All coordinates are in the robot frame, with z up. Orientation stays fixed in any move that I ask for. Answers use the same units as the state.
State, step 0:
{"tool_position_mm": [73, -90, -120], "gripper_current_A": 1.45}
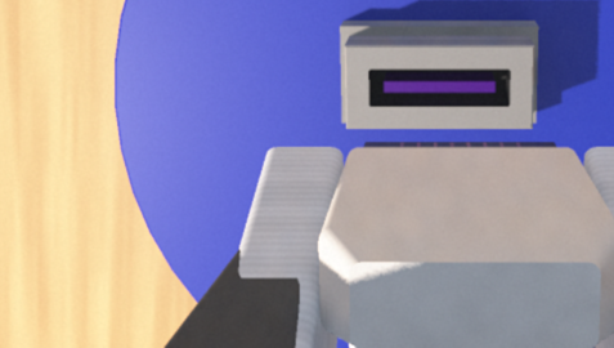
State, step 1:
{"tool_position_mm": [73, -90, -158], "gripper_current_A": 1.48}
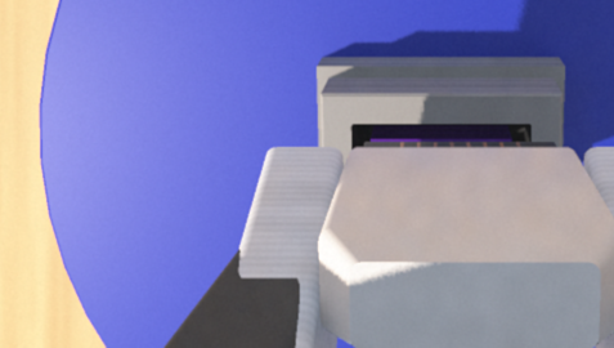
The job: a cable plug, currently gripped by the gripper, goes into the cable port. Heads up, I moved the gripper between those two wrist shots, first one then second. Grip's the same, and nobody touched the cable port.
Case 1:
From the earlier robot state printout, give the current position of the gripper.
[73, -90, -158]
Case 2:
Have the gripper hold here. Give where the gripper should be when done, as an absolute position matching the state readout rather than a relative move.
[73, -90, -158]
